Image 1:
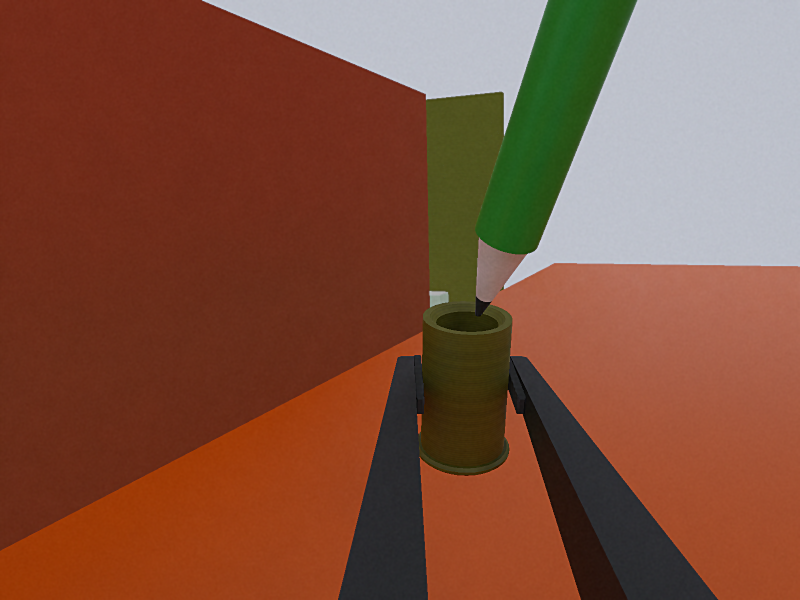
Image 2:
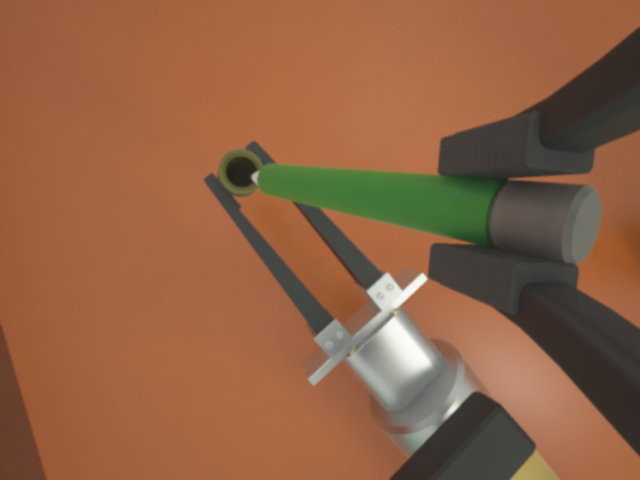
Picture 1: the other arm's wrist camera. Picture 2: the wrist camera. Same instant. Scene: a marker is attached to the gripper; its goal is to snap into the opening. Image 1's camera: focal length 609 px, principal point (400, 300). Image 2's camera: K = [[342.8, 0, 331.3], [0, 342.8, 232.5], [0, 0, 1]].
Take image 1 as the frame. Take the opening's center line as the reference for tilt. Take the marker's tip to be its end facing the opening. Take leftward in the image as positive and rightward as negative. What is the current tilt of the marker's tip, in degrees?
14°
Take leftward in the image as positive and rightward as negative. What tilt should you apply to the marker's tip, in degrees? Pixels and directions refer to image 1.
-14°
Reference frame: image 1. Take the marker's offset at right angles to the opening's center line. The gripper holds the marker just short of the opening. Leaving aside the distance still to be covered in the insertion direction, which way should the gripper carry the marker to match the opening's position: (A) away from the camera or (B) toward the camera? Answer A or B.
A
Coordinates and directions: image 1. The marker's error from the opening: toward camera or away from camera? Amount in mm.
Toward camera, 4 mm.
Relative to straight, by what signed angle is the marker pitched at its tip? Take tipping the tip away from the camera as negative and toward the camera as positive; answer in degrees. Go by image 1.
-16°
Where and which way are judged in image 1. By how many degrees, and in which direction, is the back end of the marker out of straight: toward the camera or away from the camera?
16°, toward the camera
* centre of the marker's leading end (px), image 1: (477, 314)
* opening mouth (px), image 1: (467, 316)
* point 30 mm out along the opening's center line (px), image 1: (472, 197)
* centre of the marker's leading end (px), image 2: (251, 176)
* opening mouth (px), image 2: (241, 171)
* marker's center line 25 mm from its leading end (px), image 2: (274, 180)
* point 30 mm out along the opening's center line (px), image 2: (244, 167)
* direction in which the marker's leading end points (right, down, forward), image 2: [-0.59, -0.19, 0.79]
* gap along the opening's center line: 3 mm
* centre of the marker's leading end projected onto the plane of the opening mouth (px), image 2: (251, 177)
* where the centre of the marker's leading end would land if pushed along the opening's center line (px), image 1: (477, 324)
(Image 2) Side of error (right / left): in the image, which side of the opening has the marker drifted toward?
Right
